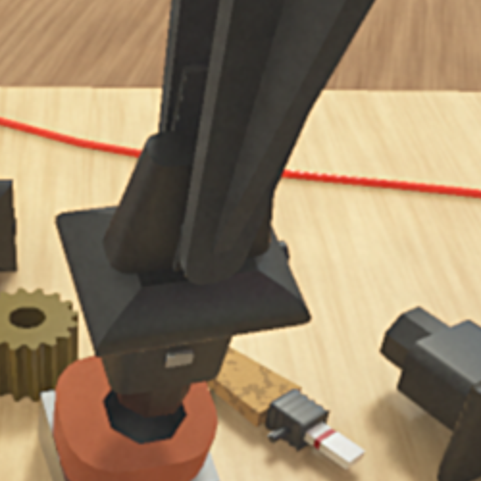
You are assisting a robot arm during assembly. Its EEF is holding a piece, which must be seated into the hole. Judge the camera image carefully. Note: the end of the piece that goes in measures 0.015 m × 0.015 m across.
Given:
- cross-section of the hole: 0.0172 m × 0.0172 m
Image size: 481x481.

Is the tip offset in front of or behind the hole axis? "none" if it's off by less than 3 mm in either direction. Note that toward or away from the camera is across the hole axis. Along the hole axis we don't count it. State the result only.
none

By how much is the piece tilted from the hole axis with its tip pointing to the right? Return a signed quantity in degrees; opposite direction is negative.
0

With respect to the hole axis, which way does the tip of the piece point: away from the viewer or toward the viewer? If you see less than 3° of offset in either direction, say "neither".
neither

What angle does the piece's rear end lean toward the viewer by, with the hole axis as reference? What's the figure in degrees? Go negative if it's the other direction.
0
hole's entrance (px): (144, 407)
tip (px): (150, 386)
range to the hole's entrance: 19.9 cm
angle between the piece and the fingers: 0°
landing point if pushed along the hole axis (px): (144, 407)
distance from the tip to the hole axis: 0.0 mm
